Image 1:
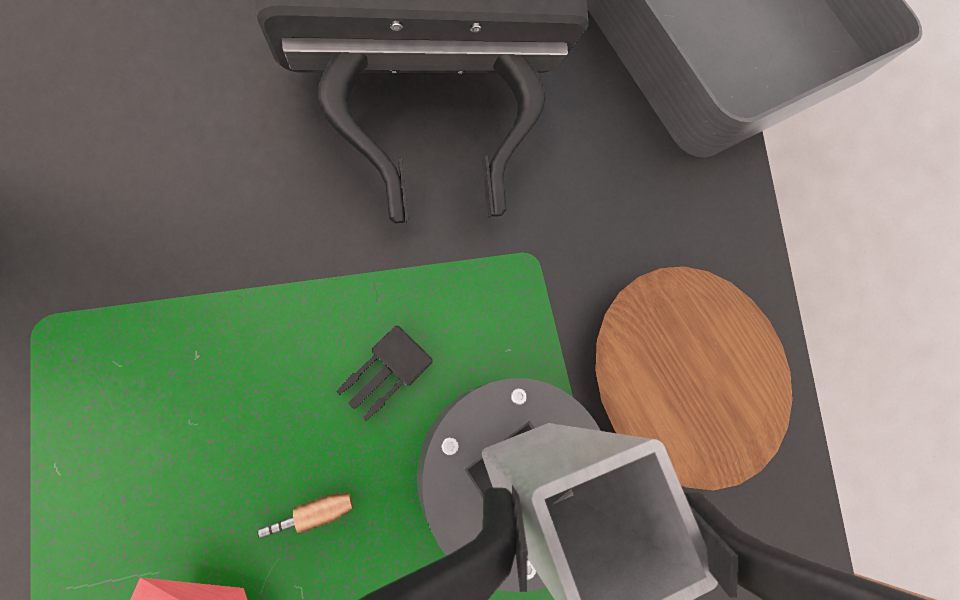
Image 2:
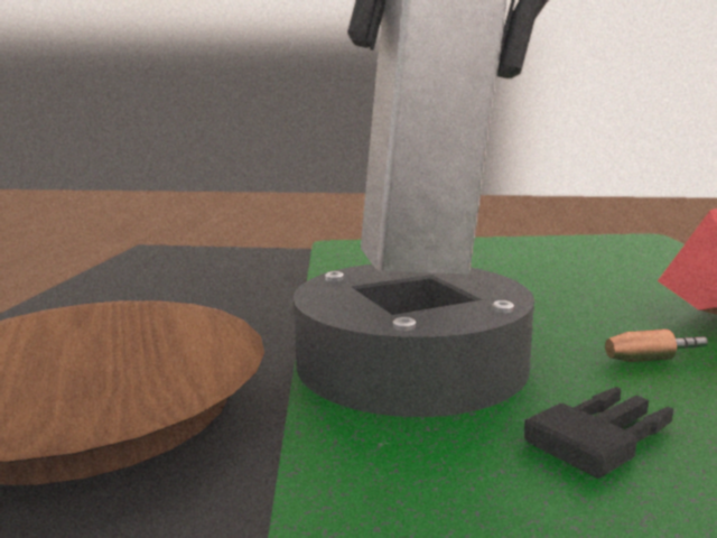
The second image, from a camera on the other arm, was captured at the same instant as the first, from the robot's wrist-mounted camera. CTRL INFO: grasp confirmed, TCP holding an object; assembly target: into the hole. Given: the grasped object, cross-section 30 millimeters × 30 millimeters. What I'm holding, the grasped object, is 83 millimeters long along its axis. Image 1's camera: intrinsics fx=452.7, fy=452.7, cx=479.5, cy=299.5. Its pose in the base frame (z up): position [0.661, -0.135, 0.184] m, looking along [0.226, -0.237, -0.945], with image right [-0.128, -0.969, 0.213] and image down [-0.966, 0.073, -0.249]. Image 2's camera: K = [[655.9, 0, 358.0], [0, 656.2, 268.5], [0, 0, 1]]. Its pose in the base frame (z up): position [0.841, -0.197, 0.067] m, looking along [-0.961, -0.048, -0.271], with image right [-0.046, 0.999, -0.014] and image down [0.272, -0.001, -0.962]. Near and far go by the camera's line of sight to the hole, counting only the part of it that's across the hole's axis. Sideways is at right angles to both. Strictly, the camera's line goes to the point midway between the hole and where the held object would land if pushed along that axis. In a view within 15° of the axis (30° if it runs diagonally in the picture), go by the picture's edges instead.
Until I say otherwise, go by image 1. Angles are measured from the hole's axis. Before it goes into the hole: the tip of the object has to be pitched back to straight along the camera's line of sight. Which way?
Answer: Toward the lens
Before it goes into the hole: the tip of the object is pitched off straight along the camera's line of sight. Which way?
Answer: Away from the lens
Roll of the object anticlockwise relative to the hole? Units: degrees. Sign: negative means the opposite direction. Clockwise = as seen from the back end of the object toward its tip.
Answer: -13.8
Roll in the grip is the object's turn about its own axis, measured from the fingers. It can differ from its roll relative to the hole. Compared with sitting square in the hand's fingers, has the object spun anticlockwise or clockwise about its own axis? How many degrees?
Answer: anticlockwise, 21.3°
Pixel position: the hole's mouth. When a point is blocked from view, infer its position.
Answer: [520, 479]
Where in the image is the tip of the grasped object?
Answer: [531, 474]
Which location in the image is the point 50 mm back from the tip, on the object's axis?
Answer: [573, 503]
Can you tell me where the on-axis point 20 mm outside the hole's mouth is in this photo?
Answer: [537, 486]
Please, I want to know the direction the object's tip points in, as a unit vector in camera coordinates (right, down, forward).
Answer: [-0.12, 0.22, 0.97]
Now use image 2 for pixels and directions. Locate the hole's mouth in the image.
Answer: [413, 292]
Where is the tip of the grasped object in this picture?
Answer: [412, 259]
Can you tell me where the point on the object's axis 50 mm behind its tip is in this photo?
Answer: [430, 102]
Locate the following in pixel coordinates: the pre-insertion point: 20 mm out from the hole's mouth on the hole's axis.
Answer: [414, 234]
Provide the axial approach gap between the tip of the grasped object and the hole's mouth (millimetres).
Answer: 12.3 mm
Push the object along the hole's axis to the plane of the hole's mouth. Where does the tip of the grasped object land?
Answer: [412, 295]
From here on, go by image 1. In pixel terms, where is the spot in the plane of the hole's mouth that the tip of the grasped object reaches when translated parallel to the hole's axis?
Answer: [521, 471]
